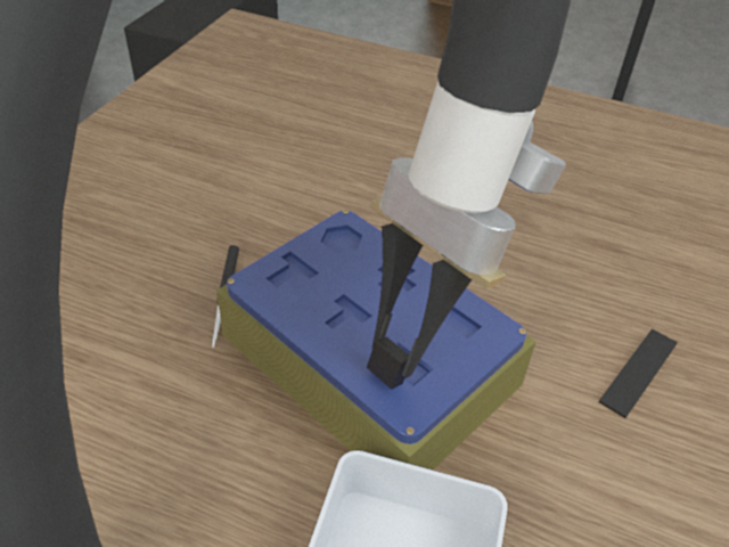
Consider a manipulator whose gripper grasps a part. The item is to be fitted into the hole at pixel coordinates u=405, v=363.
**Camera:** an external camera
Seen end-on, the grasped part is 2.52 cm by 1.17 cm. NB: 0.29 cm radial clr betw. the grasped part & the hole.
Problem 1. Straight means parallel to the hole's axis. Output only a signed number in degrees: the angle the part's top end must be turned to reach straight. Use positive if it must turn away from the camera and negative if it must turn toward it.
-13.7
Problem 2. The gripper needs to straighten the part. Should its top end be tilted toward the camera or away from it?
toward
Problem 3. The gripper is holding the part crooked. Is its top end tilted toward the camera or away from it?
away
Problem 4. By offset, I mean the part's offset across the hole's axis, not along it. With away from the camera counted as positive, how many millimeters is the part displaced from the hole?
-16 mm
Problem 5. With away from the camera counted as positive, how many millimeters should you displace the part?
16 mm
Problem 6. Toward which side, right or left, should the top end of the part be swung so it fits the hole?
left
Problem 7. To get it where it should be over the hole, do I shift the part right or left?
right
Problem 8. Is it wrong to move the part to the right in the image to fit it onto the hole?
No
